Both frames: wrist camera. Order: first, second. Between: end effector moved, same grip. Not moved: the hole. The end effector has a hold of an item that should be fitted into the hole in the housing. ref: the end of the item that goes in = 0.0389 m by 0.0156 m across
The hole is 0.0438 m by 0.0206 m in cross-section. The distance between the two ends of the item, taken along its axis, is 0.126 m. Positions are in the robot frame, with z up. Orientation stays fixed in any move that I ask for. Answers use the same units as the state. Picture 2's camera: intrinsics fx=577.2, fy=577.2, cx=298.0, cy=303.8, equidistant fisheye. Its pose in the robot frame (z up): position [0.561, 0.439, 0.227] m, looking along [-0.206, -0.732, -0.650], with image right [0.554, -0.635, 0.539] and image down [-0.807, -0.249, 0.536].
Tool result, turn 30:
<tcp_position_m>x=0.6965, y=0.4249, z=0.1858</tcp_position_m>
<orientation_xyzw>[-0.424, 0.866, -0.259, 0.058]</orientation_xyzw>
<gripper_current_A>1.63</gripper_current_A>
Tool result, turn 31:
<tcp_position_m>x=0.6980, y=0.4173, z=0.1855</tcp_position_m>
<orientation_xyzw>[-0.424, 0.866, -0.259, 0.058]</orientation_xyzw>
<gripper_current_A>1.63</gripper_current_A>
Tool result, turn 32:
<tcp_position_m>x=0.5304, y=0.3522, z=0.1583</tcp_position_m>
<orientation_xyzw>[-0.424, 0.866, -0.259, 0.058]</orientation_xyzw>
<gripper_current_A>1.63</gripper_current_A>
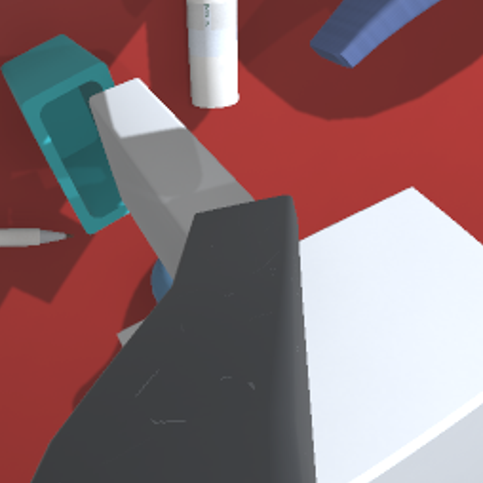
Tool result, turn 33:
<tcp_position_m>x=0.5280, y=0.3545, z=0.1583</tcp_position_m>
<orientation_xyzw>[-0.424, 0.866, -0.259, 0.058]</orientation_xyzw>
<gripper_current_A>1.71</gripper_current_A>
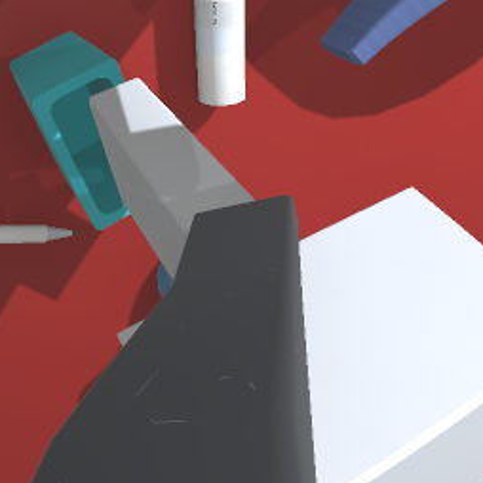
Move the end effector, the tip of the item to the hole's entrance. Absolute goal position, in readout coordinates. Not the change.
x=0.5212, y=0.3557, z=0.1463
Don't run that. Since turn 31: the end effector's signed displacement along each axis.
x=-0.1700, y=-0.0628, z=-0.0272
